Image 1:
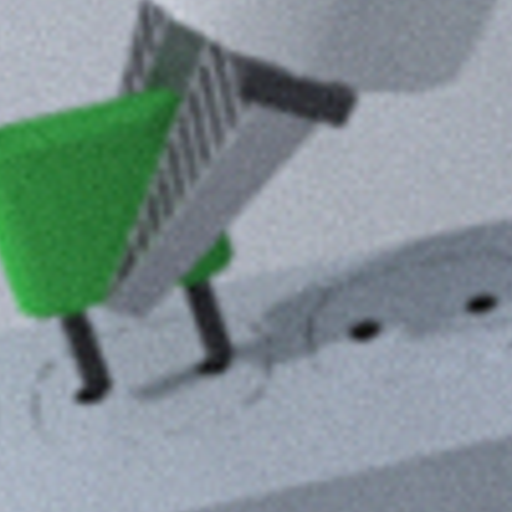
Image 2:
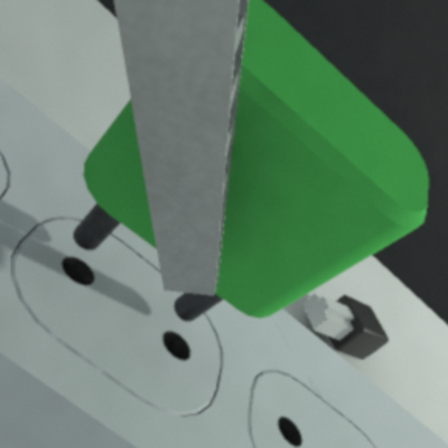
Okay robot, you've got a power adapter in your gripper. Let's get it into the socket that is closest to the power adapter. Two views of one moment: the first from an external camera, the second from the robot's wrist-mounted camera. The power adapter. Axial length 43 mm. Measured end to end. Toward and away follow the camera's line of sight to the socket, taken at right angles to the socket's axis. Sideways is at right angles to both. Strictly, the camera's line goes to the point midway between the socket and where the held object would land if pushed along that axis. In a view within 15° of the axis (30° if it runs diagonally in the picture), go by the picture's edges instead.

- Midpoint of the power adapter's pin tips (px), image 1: (161, 375)
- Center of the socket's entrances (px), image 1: (153, 379)
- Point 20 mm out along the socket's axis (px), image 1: (112, 282)
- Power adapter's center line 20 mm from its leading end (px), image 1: (120, 258)
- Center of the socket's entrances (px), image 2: (128, 309)
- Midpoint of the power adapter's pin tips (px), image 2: (135, 275)
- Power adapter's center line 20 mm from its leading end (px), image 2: (208, 210)
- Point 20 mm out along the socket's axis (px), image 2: (212, 222)
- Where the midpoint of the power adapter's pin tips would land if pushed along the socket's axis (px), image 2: (124, 288)
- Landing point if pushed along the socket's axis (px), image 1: (167, 390)
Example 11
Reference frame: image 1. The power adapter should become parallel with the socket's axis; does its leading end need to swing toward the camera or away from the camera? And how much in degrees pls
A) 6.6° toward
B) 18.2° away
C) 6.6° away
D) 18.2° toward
B
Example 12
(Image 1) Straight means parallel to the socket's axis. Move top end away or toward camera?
toward
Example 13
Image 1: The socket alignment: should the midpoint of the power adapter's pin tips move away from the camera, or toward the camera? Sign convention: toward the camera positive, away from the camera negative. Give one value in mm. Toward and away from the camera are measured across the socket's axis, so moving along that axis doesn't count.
-4
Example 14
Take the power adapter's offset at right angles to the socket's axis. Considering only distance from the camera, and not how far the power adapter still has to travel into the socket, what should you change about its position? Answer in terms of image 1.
Move it farther from the camera
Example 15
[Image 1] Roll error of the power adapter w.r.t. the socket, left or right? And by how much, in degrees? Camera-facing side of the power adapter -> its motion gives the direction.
3.3° right
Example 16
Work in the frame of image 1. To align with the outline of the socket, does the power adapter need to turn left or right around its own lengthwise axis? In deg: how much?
3.3° left
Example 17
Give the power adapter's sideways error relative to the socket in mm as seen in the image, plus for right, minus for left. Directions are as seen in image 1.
+1 mm
